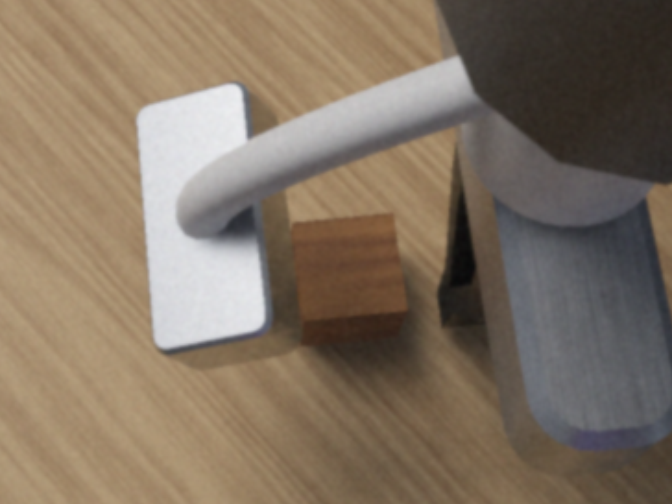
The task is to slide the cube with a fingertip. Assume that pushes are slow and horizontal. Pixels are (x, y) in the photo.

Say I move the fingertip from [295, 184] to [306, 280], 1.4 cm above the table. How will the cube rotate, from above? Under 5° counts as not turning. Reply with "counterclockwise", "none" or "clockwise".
counterclockwise
